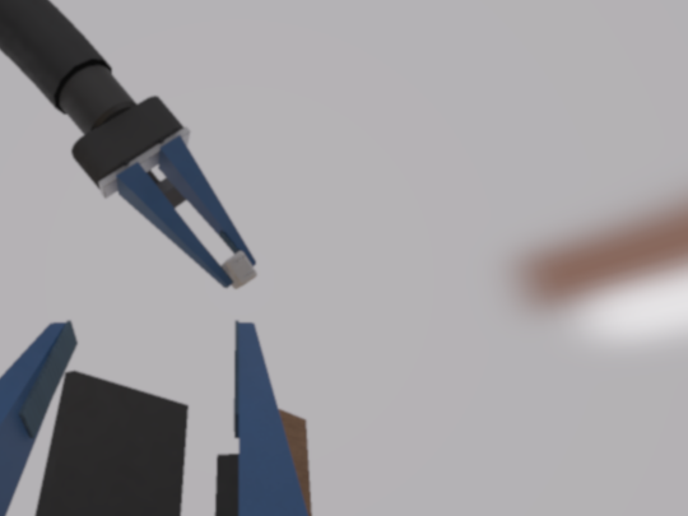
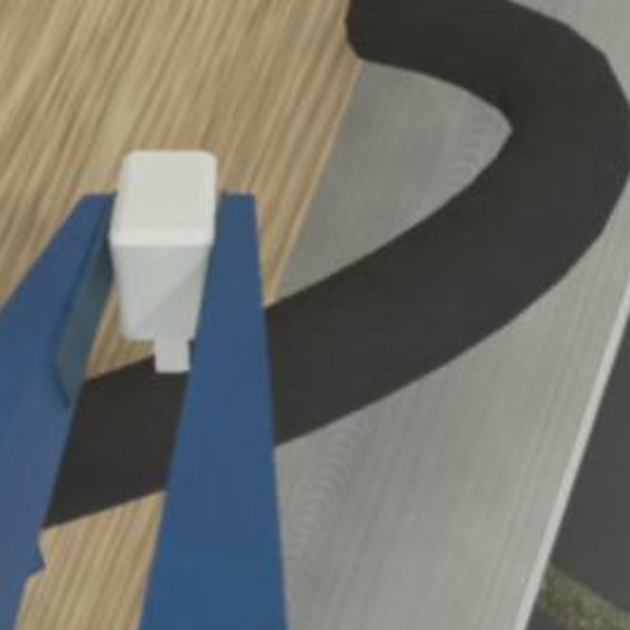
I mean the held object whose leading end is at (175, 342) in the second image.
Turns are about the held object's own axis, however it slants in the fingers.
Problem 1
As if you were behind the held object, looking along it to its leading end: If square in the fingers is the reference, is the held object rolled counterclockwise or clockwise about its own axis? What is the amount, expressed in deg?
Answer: counterclockwise, 5.2°
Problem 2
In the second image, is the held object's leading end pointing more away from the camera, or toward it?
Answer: away
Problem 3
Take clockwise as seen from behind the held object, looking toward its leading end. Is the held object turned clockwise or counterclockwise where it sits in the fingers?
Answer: counterclockwise
